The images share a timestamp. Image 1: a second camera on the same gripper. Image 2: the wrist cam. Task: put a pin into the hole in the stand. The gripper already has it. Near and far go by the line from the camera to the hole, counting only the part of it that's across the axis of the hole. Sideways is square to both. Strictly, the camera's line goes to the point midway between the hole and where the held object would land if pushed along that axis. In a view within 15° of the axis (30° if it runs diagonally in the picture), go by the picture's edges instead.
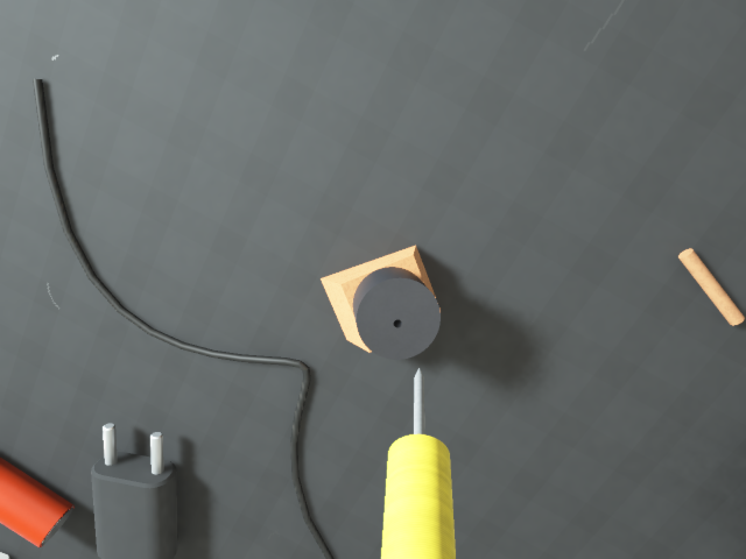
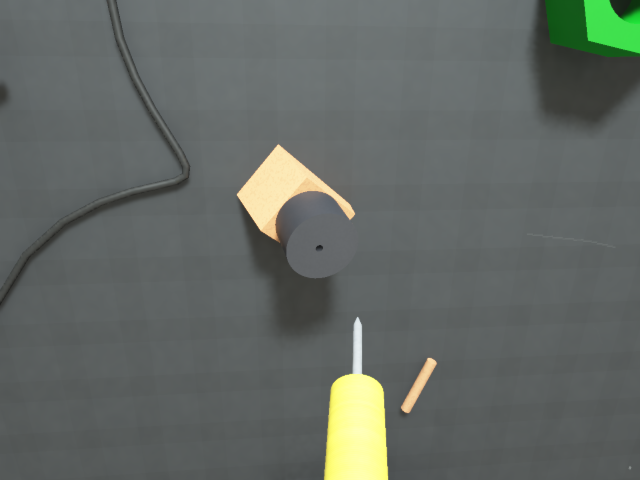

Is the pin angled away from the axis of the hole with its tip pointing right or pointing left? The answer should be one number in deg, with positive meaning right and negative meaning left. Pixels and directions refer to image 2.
+18.6
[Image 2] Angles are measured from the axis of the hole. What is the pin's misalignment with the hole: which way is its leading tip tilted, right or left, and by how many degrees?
Right, 18.6 degrees
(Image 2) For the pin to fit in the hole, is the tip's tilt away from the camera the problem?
Yes
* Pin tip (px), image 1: [419, 368]
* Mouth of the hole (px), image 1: [397, 323]
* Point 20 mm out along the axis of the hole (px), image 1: [409, 347]
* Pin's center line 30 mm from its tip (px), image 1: [418, 486]
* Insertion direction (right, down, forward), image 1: [-0.10, -0.21, 0.97]
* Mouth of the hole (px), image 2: [319, 248]
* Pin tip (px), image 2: [357, 317]
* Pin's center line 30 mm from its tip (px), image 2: [356, 418]
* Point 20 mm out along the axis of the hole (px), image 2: [339, 286]
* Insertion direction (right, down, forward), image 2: [-0.28, -0.50, 0.82]
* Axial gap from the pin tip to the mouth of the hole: 33.7 mm
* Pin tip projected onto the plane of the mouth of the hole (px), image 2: [319, 248]
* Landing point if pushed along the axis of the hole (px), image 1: [397, 323]
